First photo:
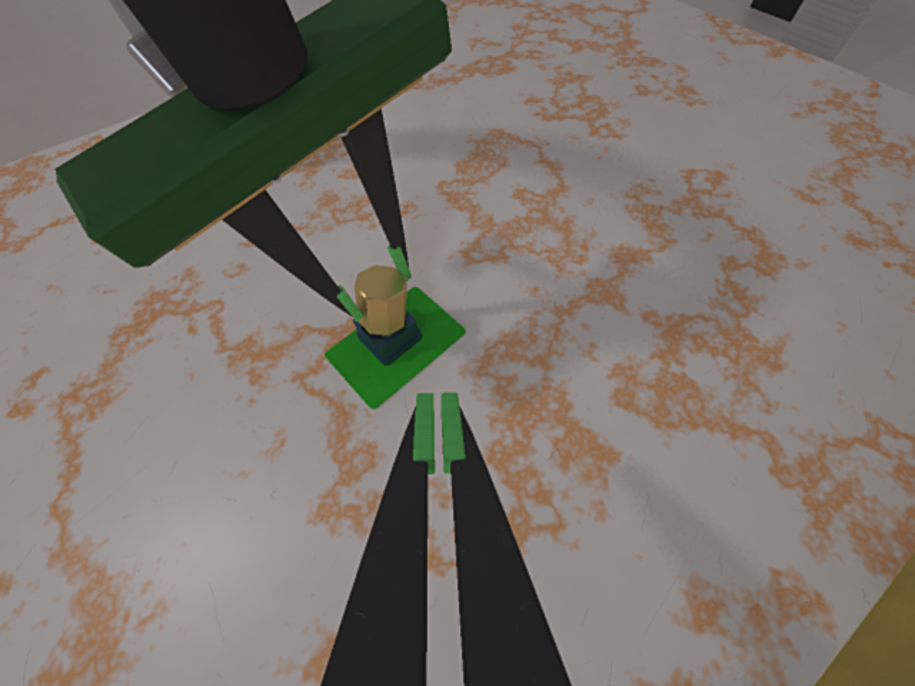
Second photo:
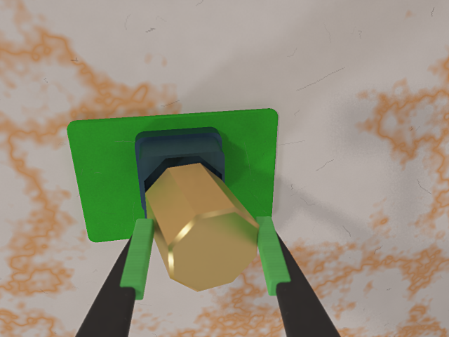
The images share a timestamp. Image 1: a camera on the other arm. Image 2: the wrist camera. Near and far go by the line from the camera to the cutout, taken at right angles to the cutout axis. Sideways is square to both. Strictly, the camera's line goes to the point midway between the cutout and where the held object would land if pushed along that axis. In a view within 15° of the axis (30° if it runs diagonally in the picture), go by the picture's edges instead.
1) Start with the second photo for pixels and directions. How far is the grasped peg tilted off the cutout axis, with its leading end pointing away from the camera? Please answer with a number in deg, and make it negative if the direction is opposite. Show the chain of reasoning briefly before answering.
Leading end at (184, 199)
30 mm back along its center line: (207, 238)
If it were straight, that would be at (192, 240)
The difference has a component of 1.7 px farther from the camera
At about 2.17 px/mm, that's 1.7 / 2.17 = 0.8 mm
Its tail end leans asin(0.8 / 30) = 2° that way, so its leading end points closer to the camera
So: -2
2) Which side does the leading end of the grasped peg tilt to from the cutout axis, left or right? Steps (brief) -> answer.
Leading end at (184, 199)
30 mm back along its center line: (207, 238)
If it were straight, that would be at (192, 240)
The difference has a component of 16.1 px right
At about 2.72 px/mm, that's 16.1 / 2.72 = 5.9 mm
Its tail end leans asin(5.9 / 30) = 11° that way, so its leading end points left
So: Left
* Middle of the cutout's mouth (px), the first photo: (384, 320)
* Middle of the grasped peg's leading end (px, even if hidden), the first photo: (383, 318)
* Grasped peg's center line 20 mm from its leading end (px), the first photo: (381, 300)
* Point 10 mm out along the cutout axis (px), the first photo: (381, 313)
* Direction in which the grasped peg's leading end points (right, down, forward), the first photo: [-0.11, 0.60, 0.79]
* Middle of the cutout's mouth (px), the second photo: (184, 191)
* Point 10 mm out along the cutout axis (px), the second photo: (186, 203)
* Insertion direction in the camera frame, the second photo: [-0.19, -0.44, 0.88]
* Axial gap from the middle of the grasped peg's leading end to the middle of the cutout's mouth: 5.0 mm
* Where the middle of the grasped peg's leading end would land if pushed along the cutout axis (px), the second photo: (183, 193)
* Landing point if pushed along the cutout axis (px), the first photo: (384, 321)
